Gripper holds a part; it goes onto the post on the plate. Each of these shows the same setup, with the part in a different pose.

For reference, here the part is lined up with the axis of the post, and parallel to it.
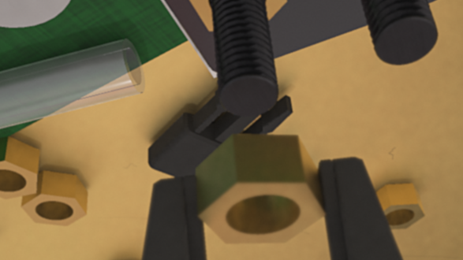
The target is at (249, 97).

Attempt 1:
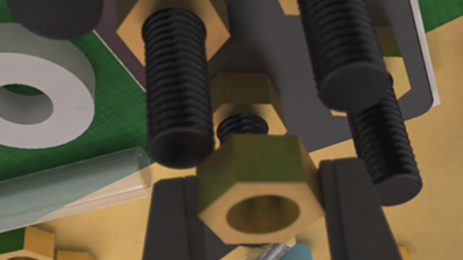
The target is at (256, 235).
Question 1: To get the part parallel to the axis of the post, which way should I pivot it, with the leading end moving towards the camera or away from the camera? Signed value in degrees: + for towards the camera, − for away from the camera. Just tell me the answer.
0.0

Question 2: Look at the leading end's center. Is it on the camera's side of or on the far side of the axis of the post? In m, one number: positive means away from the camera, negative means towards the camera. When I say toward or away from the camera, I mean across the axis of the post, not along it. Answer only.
-0.0267

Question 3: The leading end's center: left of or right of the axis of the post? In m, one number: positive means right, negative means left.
0.0020

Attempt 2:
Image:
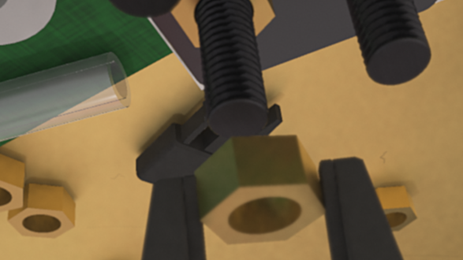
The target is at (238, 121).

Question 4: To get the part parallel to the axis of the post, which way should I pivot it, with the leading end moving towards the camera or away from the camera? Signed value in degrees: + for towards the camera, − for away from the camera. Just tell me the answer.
-1.3

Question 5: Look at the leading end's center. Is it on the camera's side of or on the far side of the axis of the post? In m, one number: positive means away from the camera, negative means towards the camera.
0.0000

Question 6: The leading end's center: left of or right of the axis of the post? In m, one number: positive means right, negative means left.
0.0020

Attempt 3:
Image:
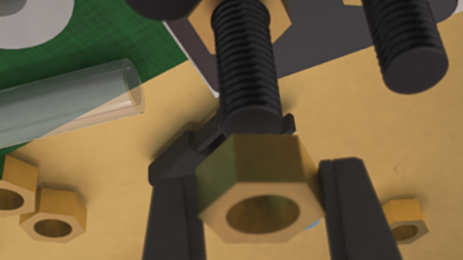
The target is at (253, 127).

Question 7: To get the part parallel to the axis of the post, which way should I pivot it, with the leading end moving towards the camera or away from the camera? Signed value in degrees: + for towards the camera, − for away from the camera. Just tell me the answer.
0.0

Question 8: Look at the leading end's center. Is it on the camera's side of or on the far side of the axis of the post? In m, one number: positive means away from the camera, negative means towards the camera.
0.0000

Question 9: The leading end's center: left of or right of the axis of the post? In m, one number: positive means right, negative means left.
0.0000

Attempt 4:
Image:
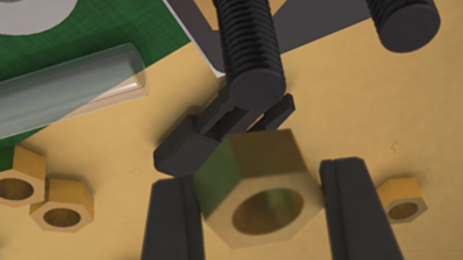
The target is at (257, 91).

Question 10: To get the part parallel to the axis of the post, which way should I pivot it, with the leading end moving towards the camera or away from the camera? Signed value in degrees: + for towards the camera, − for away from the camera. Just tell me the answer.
2.3

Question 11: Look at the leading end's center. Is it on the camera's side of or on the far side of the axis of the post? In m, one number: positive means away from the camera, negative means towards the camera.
-0.0009

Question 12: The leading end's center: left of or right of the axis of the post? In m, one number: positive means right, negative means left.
-0.0035

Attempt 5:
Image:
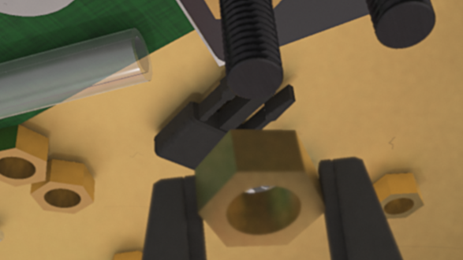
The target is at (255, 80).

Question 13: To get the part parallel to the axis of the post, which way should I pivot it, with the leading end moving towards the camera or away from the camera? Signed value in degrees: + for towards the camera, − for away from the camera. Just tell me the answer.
7.6

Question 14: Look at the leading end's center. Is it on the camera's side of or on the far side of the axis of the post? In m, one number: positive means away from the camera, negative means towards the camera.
-0.0022

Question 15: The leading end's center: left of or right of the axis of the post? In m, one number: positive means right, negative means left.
-0.0019

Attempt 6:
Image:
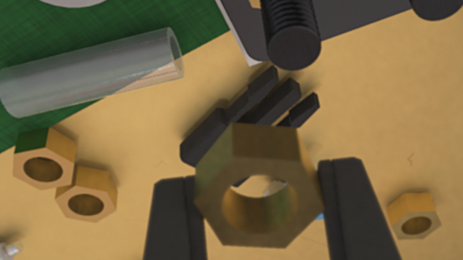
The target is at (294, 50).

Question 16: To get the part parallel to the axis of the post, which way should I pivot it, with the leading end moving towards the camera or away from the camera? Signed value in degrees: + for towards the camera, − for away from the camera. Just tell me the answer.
11.2

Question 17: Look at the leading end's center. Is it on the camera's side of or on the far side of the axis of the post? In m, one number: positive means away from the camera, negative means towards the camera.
0.0001

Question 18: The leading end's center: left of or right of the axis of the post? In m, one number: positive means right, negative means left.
-0.0105

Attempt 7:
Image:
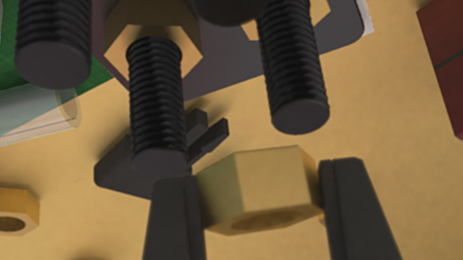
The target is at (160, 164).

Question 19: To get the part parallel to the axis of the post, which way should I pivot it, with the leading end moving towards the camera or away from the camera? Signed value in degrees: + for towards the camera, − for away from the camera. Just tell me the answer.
-14.9

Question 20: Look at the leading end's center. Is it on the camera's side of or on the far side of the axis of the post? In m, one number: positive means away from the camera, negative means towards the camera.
-0.0159

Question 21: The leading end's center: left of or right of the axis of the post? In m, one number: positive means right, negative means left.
0.0183
